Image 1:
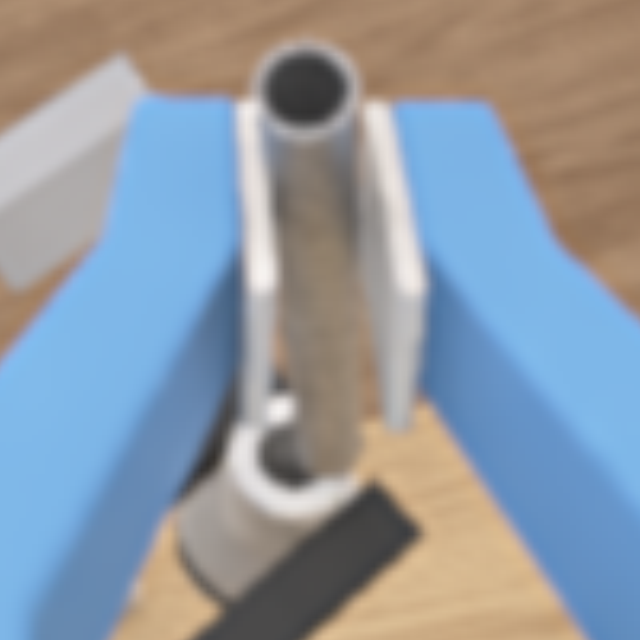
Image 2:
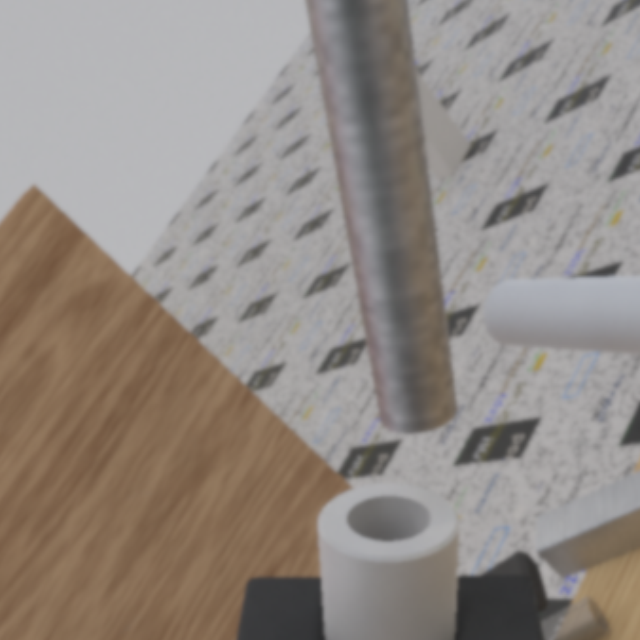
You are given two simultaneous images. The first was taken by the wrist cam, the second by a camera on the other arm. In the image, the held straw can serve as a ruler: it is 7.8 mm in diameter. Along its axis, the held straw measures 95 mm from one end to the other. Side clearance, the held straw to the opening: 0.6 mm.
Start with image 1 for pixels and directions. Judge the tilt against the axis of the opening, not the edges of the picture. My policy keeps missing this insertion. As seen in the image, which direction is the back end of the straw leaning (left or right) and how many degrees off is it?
Left, 6 degrees
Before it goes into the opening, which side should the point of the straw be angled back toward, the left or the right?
It should be angled back toward the left.
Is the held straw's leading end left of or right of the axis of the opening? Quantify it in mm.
right, 3.5 mm
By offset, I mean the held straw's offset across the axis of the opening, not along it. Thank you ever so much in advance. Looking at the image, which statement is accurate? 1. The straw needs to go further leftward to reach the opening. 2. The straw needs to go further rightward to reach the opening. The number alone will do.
1
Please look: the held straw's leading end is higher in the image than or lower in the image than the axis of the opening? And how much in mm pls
lower, 1.1 mm
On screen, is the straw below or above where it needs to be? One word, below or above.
below
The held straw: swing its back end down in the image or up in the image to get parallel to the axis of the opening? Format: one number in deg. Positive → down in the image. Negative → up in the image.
6
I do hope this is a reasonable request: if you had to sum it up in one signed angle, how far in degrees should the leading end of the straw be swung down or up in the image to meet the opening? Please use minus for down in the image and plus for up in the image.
+6°
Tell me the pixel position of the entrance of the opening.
(292, 455)
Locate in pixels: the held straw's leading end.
(329, 447)
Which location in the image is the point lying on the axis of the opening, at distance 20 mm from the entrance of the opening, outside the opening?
(305, 422)
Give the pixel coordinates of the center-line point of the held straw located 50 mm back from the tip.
(319, 298)
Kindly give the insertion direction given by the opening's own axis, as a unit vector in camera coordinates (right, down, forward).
[0.00, 0.27, 0.96]
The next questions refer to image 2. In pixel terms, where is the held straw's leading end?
(418, 413)
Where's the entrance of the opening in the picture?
(388, 517)
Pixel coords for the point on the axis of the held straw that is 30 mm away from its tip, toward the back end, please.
(368, 79)
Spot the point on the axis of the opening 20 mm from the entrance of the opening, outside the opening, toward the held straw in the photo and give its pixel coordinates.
(386, 334)
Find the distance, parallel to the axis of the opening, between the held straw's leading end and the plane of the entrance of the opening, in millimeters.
11.0 mm
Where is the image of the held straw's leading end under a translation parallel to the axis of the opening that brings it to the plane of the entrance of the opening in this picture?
(417, 507)
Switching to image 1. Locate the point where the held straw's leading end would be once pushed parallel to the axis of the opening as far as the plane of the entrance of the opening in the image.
(321, 464)
